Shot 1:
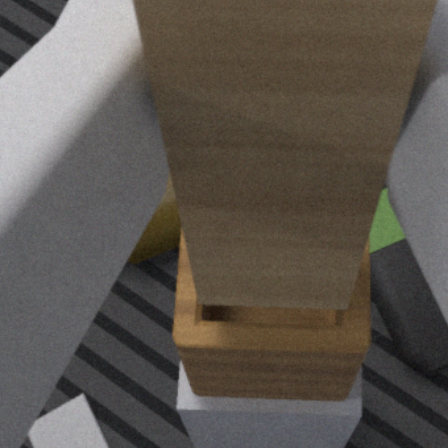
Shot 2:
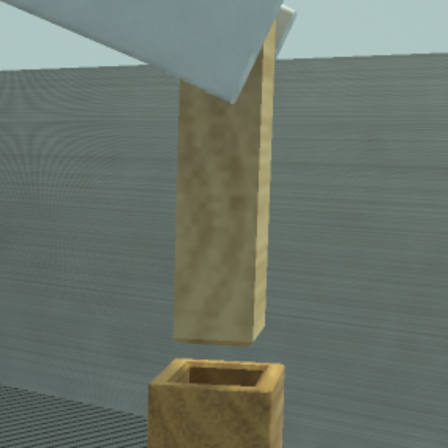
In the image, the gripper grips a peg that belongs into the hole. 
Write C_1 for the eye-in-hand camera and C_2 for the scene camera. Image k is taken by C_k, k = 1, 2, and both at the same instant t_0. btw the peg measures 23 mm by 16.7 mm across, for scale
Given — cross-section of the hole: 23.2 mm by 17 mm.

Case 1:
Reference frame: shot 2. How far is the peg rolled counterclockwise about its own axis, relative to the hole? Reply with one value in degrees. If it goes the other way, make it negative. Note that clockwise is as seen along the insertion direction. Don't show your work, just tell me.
0
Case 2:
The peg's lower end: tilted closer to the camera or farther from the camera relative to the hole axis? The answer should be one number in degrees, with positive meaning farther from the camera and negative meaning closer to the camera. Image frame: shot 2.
0
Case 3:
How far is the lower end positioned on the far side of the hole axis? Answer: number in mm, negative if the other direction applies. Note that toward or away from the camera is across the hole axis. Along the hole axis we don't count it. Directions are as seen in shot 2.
0
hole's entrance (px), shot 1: (274,270)
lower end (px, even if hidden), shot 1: (274,256)
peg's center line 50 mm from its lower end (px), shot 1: (279,125)
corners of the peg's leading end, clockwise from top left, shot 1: (213,211), (339,216), (339,303), (207,299)
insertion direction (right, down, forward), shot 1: [-0.01, 0.48, 0.88]
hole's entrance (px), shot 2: (219,373)
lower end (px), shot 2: (220,337)
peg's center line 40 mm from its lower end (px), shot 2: (226,149)
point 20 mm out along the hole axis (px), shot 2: (221,281)
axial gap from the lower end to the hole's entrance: 8 mm
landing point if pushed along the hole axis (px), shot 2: (219,373)
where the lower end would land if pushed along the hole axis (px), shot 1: (274,270)
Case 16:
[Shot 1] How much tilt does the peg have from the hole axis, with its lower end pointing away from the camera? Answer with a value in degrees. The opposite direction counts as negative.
0
